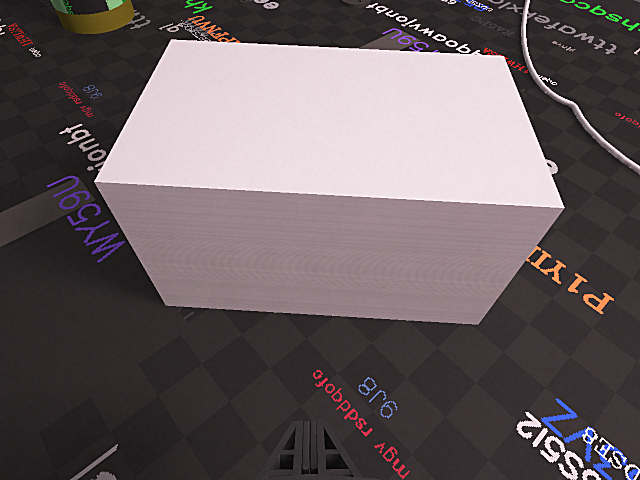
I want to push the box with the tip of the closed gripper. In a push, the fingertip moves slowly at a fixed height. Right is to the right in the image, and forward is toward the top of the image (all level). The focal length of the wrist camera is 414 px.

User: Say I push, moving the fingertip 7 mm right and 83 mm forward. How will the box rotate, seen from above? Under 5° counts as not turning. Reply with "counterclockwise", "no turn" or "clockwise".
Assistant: no turn

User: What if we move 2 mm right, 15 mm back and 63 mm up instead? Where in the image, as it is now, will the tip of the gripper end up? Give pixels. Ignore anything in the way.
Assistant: (323, 472)

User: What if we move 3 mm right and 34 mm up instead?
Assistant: (325, 406)
